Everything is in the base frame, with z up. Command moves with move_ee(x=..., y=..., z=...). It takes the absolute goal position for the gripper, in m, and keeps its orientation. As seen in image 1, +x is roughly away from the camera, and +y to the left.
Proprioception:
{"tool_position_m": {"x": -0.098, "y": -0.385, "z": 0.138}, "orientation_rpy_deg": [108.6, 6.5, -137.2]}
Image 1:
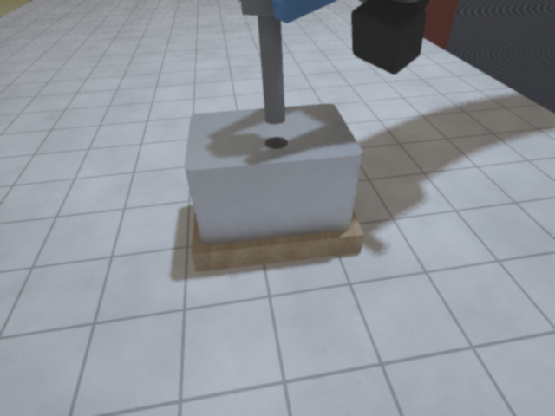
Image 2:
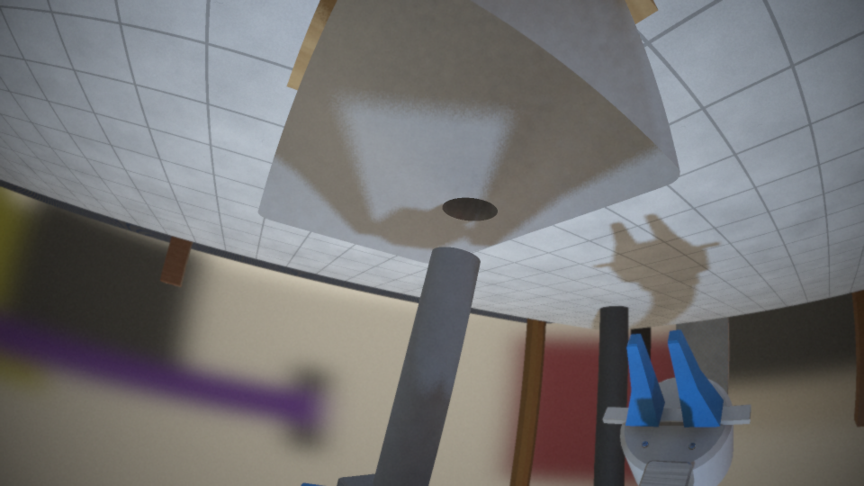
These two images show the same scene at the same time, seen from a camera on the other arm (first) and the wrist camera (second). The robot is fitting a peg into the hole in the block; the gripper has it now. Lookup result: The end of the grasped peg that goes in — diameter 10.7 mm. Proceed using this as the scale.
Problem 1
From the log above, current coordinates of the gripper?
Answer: {"x": -0.098, "y": -0.385, "z": 0.138}
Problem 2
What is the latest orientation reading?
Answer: [108.6, 6.5, -137.2]
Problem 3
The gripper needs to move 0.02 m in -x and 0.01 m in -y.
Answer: move_ee(x=-0.118, y=-0.395, z=0.138)
